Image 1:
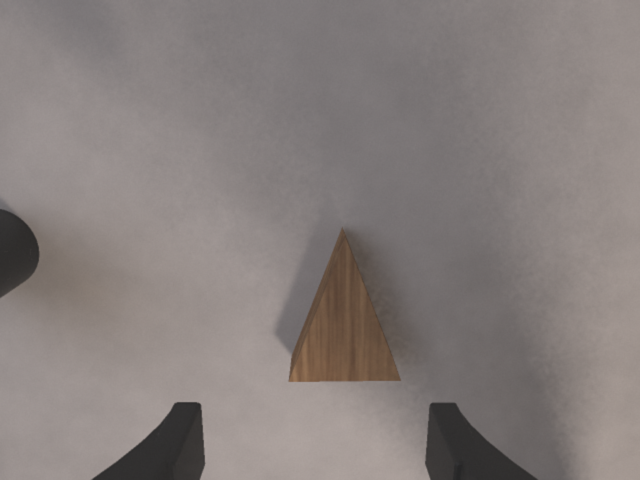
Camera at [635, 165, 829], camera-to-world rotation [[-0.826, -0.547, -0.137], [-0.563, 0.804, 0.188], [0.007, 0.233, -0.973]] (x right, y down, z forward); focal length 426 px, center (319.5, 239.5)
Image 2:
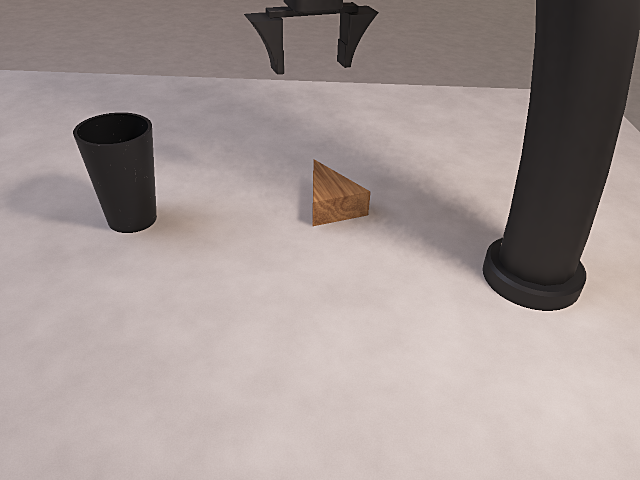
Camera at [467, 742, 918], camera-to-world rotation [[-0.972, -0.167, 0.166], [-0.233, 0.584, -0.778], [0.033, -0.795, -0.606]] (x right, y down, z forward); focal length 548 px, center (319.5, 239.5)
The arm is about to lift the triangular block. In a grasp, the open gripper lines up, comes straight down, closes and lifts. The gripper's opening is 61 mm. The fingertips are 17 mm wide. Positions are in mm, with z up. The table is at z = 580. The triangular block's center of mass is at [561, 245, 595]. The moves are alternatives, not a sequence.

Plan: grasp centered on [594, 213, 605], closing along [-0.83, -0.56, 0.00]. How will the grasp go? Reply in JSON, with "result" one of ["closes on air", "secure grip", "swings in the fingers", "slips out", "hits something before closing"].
{"result": "secure grip"}

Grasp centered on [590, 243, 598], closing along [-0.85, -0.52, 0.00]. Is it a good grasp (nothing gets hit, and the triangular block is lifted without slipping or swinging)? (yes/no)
no

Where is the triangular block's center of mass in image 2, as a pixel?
[331, 195]

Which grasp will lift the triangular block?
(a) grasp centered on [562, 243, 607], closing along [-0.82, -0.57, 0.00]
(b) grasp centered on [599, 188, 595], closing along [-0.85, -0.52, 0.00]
(a)

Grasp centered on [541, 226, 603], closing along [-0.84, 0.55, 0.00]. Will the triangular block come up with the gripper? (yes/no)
no

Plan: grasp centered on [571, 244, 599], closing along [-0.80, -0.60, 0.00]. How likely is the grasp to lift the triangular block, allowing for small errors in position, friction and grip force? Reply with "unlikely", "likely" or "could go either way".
likely

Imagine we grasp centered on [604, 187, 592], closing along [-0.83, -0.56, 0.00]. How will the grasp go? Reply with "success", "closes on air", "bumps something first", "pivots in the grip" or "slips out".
closes on air
